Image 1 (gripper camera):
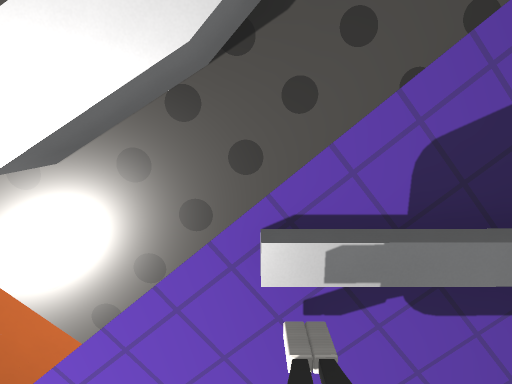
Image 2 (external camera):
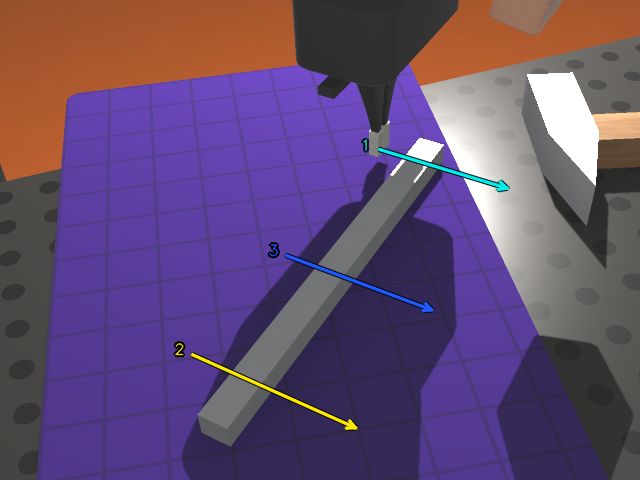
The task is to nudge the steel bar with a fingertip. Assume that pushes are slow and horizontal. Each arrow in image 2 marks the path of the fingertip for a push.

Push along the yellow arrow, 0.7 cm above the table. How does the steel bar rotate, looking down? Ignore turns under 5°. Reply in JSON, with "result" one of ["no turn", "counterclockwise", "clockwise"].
{"result": "counterclockwise"}
